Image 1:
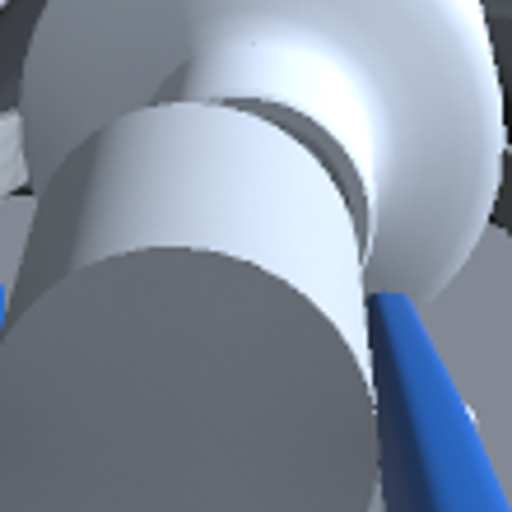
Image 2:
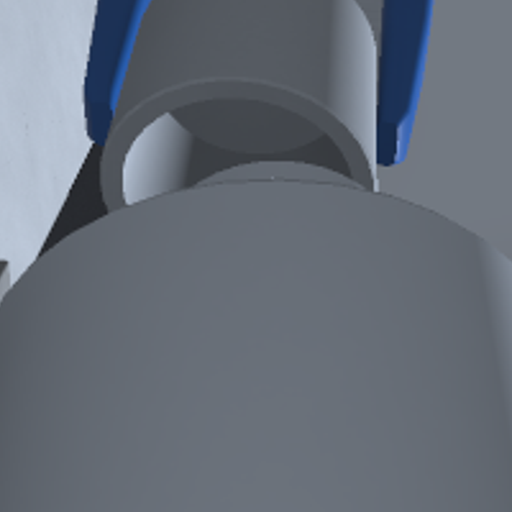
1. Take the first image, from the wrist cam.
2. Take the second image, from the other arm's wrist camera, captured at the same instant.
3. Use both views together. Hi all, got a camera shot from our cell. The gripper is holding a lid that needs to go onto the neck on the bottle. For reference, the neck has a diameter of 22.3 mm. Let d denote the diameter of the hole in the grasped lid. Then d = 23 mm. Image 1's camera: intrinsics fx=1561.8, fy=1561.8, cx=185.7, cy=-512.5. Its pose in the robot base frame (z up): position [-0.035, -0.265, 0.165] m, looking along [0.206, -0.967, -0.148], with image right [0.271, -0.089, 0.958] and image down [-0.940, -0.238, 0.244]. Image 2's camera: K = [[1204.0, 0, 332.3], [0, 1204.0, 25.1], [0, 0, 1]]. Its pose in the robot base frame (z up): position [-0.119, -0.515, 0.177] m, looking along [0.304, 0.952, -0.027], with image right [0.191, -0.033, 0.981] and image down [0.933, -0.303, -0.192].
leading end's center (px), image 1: x=192, y=263
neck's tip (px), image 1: x=247, y=216
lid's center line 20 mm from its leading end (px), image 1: x=179, y=417
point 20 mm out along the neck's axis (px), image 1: x=230, y=354
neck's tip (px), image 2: x=278, y=247
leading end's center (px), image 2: x=238, y=190
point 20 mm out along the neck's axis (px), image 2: x=280, y=114
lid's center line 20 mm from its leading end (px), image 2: x=254, y=71
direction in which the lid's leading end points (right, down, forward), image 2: [-0.03, 0.56, -0.83]
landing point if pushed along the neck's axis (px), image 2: x=234, y=243
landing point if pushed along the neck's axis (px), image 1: x=200, y=217
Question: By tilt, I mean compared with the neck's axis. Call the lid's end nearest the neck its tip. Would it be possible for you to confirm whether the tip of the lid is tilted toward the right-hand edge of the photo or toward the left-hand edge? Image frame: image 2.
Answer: It is tilted toward the left-hand edge.
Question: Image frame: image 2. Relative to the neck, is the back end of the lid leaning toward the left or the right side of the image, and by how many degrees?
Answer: Toward the right side, 3 degrees
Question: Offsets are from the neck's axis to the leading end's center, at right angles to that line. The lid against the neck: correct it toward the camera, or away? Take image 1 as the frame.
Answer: toward the camera
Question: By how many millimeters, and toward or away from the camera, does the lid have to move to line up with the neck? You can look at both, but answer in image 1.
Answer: 1 mm toward the camera.
